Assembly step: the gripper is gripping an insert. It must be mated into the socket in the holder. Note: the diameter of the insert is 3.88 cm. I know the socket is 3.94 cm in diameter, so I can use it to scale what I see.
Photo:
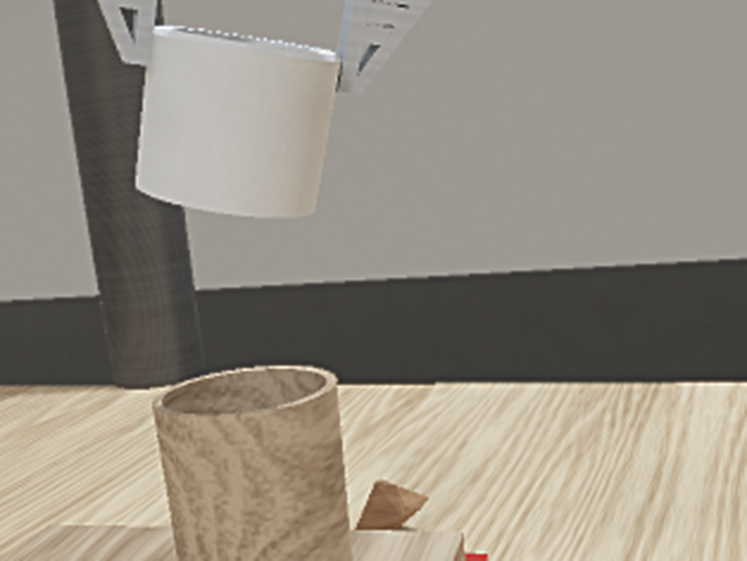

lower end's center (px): [225, 196]
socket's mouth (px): [243, 390]
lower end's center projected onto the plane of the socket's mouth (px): [250, 395]
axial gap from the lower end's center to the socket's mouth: 44.1 mm
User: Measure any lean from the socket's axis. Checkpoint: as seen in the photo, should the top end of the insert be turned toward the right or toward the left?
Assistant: left
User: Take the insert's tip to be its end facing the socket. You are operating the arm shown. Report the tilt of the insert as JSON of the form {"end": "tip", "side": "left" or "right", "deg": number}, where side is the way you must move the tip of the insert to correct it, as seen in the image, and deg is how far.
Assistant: {"end": "tip", "side": "right", "deg": 15.3}
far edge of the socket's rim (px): [241, 371]
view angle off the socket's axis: 76.0°
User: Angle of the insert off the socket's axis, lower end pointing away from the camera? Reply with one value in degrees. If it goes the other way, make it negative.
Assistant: 6.5
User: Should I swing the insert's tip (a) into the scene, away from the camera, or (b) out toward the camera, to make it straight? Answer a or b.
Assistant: b
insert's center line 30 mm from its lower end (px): [246, 42]
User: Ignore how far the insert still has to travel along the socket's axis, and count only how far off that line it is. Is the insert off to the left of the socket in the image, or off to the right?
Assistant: It's off to the right.
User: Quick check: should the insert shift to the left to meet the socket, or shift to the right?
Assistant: It should shift to the left.
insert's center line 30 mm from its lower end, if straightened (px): [206, 42]
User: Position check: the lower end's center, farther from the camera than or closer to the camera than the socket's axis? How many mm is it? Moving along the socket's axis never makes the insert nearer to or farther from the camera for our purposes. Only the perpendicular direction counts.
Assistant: Unclear from this view: probably between 12.0 mm closer and 2.0 mm closer. I'd look again from closer, or from another side.
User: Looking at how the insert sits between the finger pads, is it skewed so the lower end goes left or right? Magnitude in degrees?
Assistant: 0.0°
